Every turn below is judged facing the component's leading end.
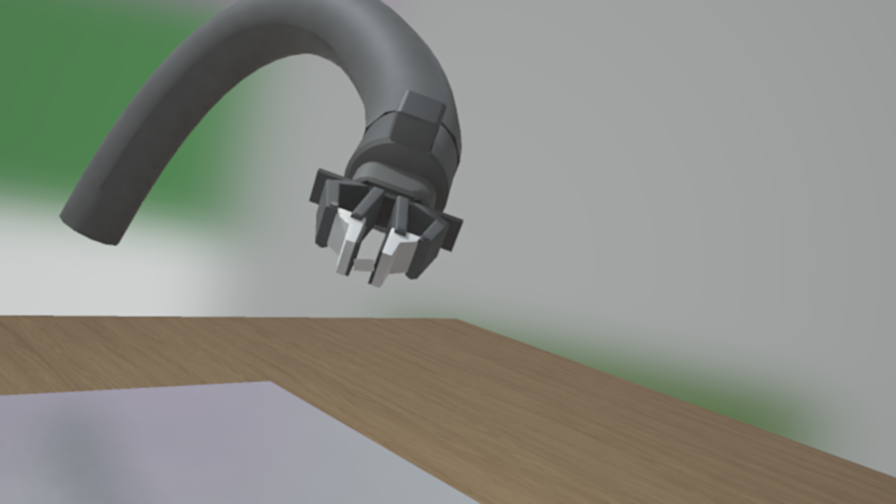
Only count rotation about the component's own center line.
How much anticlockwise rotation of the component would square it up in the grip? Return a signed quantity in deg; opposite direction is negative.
-19

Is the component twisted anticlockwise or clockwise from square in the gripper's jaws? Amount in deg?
Anticlockwise, 19°
